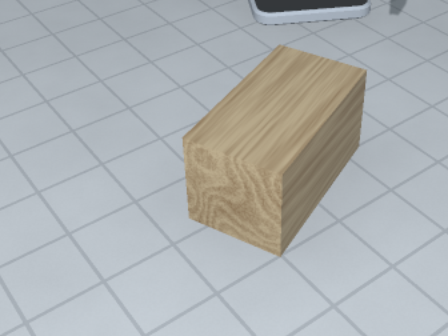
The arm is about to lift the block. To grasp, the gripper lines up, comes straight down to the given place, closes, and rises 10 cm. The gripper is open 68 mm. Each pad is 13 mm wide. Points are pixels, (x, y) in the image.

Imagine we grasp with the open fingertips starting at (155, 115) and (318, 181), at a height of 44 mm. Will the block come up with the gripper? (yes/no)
no
